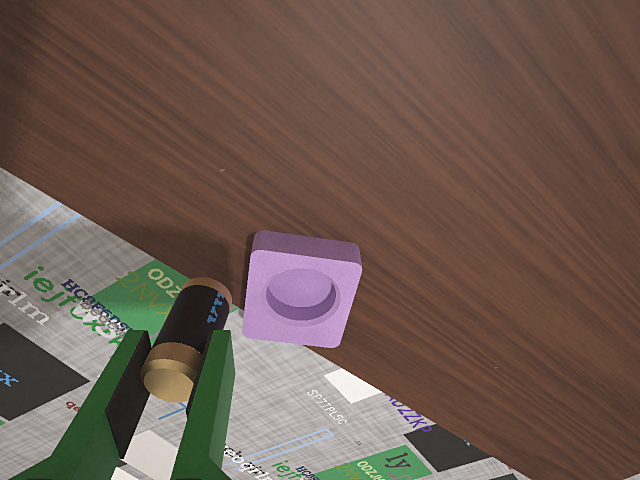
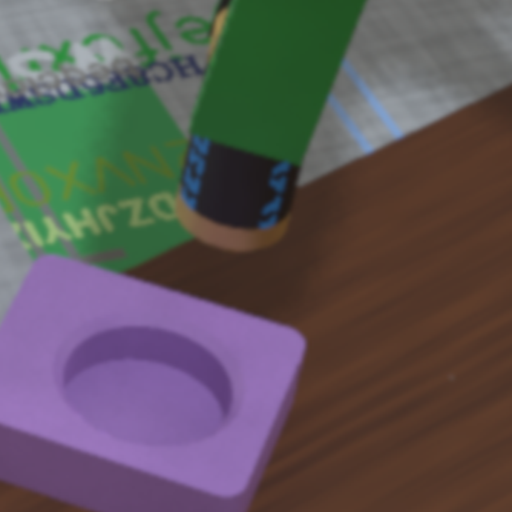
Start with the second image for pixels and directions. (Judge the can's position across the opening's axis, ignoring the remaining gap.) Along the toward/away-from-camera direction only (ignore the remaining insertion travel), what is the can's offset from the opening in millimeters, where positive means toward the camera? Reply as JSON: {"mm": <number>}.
{"mm": -38}
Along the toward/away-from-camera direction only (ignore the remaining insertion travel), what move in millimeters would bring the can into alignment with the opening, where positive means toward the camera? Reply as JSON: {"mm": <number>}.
{"mm": 38}
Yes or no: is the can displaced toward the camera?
No
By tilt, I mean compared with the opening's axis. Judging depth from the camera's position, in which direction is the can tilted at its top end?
Away from the camera's position
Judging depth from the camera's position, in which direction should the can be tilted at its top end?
Toward the camera's position
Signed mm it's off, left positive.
-9 mm
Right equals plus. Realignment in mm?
-9 mm
